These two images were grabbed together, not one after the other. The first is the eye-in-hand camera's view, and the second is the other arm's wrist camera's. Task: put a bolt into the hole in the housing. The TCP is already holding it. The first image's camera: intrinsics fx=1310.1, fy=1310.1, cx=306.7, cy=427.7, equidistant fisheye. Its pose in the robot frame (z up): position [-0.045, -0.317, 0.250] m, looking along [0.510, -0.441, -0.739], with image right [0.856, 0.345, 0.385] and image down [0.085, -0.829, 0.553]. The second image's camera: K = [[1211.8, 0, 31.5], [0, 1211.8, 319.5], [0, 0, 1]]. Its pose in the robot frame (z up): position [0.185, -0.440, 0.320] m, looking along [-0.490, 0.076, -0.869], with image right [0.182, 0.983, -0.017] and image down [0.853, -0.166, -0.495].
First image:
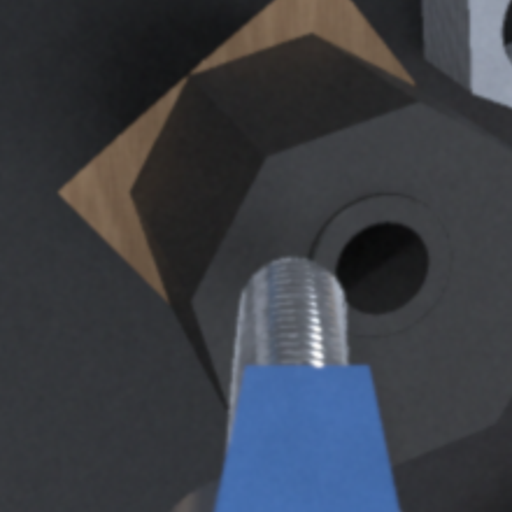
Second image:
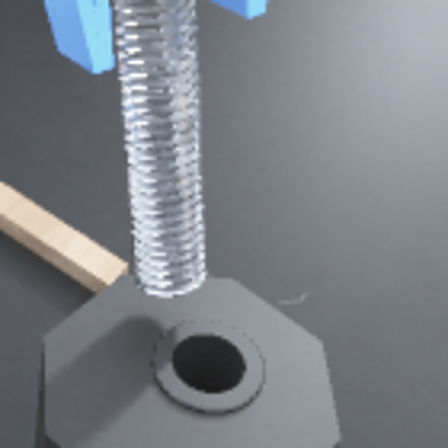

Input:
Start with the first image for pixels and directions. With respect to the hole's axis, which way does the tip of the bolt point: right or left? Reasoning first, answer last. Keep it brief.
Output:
Tip at [293, 303]
10 mm back along its center line: [292, 331]
If it were straight, that would be at [312, 329]
The difference has a component of 19.5 px left
At about 6.68 px/mm, that's 19.5 / 6.68 = 2.9 mm
Its tail end leans asin(2.9 / 10) = 17° that way, so its tip points right
Answer: Right
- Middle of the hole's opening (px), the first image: [382, 268]
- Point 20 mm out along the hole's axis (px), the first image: [428, 316]
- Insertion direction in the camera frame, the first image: [-0.29, -0.46, 0.84]
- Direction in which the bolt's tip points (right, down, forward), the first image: [0.00, -0.49, 0.87]
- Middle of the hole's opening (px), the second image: [208, 363]
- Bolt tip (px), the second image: [169, 277]
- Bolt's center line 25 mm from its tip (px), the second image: [164, 179]
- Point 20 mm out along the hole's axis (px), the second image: [224, 305]
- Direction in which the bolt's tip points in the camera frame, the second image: [0.11, 0.79, 0.60]
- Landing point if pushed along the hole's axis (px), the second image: [164, 306]
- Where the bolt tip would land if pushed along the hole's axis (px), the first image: [275, 279]
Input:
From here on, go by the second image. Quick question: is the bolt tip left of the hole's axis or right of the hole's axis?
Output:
Left
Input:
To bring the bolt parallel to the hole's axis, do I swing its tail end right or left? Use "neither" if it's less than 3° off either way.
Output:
Right
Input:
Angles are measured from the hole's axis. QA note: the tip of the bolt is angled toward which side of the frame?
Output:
Right
